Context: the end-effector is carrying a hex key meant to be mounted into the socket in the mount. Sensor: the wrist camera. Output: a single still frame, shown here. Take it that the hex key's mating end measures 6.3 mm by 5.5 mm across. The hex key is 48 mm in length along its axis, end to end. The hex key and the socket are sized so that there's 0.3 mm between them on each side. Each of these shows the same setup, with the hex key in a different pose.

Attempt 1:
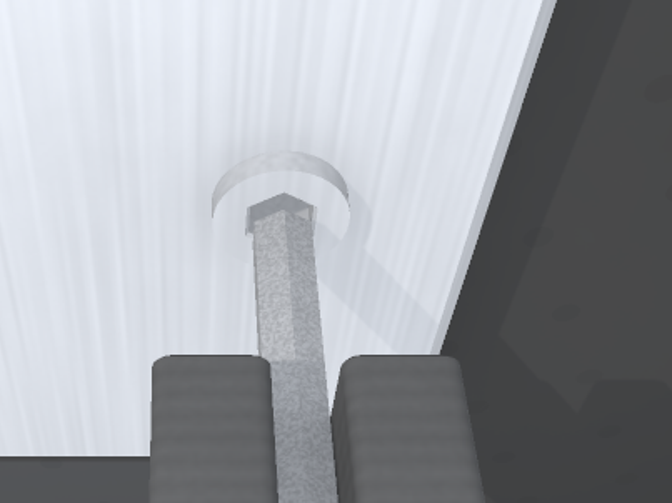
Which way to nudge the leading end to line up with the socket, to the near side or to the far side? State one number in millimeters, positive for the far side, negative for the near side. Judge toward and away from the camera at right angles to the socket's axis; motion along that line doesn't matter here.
0
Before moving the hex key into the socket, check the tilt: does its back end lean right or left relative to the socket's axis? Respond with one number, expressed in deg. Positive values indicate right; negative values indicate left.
0
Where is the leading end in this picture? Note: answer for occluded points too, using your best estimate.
(281, 230)
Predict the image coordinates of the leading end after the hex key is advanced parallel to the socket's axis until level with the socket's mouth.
(280, 221)

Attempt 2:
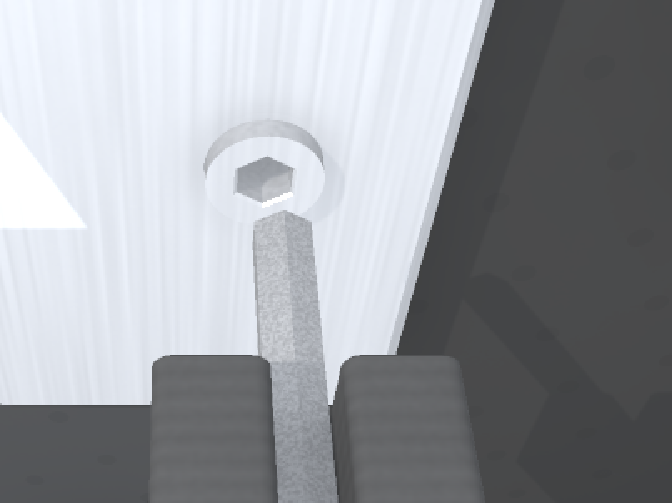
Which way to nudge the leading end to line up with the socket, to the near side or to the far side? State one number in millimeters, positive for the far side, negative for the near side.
8
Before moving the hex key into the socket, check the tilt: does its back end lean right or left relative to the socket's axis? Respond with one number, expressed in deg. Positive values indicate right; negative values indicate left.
0
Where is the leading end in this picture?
(281, 230)
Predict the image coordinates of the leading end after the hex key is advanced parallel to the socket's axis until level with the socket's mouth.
(273, 123)

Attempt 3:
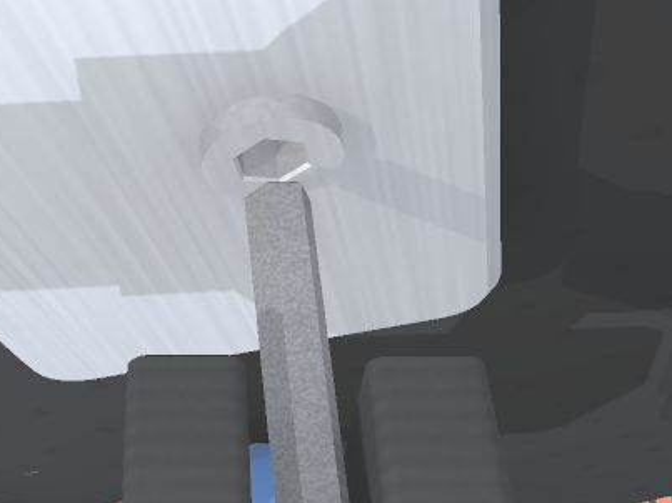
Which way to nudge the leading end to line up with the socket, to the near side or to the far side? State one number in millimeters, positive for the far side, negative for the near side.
0
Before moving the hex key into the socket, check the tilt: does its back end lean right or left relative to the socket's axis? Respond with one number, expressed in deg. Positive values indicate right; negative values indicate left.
0
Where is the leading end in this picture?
(277, 195)
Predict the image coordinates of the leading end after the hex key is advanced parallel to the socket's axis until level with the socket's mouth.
(273, 161)

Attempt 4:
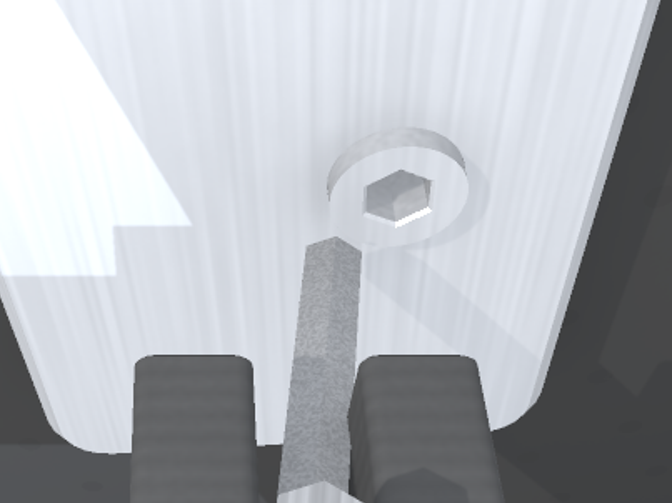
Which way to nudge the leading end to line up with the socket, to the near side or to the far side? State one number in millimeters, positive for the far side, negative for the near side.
-3
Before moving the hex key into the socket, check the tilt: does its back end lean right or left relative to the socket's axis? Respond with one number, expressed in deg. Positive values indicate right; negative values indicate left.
-6
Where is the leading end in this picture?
(332, 259)
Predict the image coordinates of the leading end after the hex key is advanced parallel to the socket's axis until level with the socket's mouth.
(329, 232)

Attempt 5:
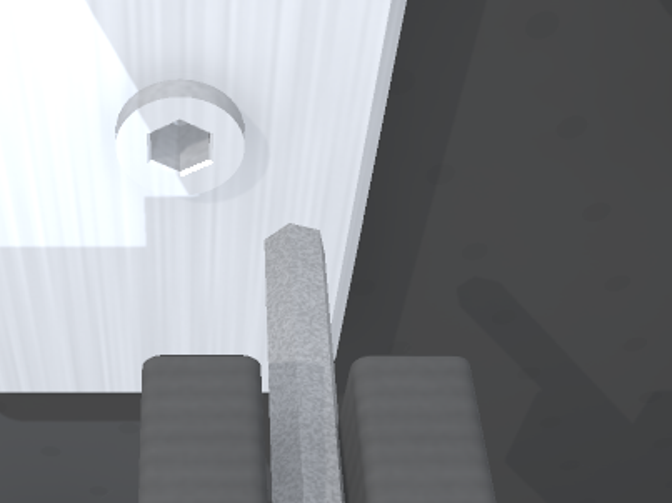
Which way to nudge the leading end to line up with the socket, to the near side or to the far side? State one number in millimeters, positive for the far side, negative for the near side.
-2
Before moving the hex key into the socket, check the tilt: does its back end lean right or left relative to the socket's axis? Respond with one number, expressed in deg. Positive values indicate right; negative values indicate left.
-1
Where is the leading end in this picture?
(294, 244)
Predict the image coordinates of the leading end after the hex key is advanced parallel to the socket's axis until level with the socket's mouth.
(287, 158)

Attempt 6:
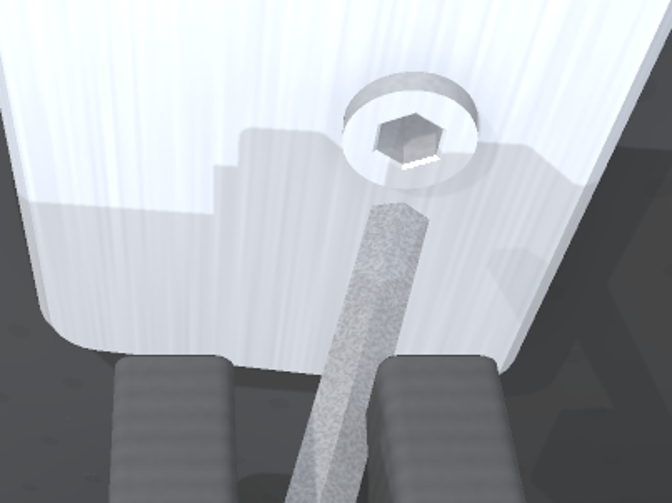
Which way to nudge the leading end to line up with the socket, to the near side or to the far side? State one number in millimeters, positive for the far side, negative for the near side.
1
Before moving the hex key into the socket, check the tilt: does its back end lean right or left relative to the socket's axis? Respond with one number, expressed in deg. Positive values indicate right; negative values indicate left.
-10
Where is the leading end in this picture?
(398, 220)
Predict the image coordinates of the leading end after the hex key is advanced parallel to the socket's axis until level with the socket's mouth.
(402, 131)

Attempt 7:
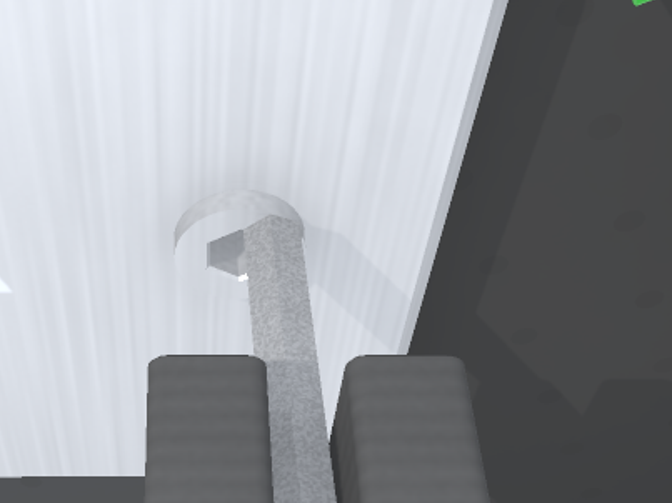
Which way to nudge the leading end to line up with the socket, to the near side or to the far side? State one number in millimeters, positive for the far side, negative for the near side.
4
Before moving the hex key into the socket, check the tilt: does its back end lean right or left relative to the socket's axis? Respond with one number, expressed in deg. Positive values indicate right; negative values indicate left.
1
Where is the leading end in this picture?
(272, 234)
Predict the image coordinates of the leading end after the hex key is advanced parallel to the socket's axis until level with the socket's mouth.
(271, 222)

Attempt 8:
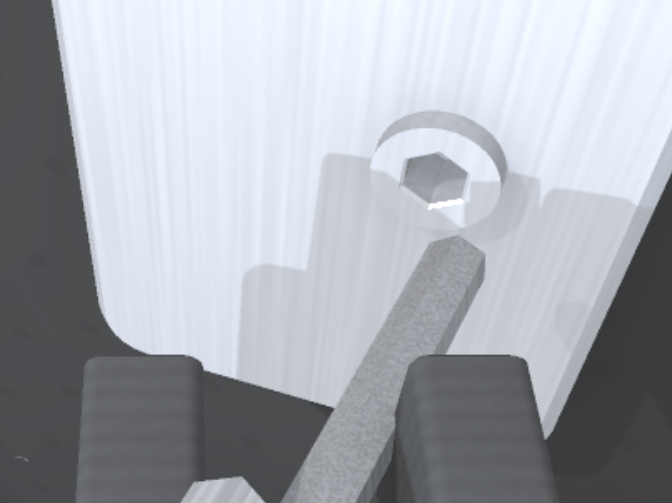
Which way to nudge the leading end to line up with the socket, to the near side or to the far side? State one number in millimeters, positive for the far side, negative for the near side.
0
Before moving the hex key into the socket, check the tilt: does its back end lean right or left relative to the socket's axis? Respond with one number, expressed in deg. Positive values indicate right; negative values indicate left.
-7
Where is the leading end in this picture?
(458, 258)
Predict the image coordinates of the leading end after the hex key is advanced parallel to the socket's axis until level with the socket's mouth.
(479, 192)
